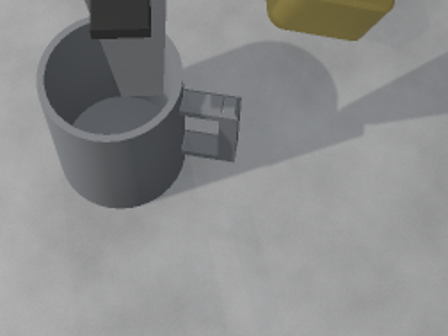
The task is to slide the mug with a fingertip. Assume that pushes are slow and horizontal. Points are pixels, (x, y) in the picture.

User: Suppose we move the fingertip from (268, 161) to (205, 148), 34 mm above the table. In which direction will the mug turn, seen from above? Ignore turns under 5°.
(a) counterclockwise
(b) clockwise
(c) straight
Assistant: c
